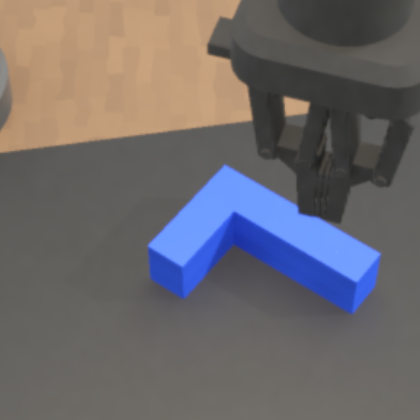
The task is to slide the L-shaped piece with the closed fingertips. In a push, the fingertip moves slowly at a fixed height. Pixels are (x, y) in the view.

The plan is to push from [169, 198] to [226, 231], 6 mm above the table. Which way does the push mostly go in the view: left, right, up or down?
right

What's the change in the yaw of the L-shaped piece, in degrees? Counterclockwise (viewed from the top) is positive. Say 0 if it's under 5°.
0
